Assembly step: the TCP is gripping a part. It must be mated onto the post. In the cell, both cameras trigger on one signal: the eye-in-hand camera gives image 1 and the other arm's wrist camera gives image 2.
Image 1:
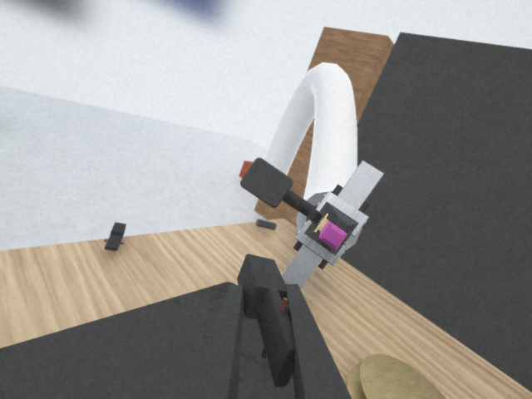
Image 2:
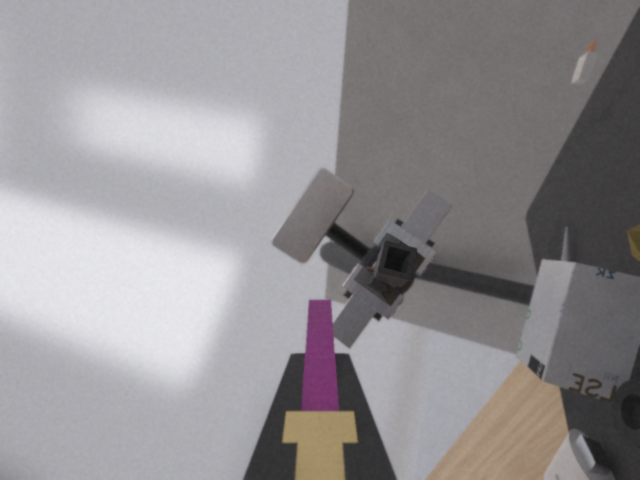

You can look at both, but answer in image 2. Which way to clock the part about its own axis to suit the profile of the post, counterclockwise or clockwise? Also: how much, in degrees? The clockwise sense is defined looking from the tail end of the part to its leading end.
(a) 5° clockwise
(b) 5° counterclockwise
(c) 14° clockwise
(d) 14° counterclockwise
c
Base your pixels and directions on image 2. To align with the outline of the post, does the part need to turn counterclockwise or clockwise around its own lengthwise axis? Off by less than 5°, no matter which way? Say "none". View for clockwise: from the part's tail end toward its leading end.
Clockwise
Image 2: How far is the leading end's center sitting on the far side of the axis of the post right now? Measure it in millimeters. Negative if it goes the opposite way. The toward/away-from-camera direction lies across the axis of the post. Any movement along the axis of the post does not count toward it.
-9
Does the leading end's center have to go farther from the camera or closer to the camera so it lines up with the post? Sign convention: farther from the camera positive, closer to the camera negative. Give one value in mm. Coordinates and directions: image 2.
9
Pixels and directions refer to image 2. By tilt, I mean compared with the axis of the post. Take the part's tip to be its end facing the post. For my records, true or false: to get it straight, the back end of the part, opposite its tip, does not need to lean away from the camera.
True
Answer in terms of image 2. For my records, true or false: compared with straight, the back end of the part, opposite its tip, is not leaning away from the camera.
False
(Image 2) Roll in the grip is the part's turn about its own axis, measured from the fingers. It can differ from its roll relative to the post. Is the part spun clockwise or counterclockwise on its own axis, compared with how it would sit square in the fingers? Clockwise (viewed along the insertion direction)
Clockwise
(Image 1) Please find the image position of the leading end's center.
(255, 269)
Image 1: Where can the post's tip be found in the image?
(333, 236)
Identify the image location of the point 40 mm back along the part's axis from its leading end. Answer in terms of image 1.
(282, 352)
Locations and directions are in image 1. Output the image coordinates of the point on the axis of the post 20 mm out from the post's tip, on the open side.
(335, 241)
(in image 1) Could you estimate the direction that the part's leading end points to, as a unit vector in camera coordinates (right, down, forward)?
[-0.21, -0.31, 0.93]
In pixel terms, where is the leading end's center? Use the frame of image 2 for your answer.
(397, 259)
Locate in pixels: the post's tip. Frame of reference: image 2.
(319, 307)
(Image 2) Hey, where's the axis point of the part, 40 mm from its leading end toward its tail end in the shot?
(384, 276)
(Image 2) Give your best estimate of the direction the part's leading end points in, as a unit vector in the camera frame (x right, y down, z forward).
[-0.07, -0.26, -0.96]
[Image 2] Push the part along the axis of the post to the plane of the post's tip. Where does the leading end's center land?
(400, 263)
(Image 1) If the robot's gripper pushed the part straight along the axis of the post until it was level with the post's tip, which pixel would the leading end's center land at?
(258, 267)
